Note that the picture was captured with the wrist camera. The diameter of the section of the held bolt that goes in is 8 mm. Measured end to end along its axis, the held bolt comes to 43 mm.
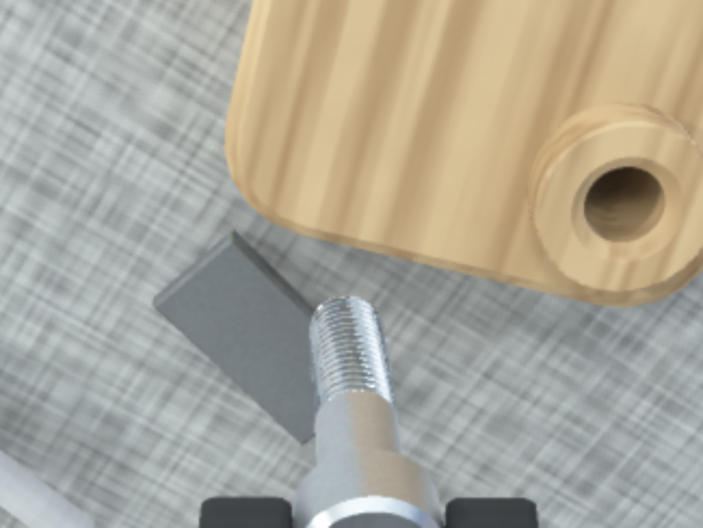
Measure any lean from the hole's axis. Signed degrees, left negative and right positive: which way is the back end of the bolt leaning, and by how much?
+2°
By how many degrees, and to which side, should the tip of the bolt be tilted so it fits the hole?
2° to the right
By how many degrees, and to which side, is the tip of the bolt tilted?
2° to the left
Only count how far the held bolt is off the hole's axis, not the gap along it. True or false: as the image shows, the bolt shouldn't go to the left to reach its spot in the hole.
True
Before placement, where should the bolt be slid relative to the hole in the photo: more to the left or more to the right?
It should be slid more to the right.
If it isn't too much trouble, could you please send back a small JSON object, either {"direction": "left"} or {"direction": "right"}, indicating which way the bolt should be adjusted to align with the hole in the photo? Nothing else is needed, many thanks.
{"direction": "right"}
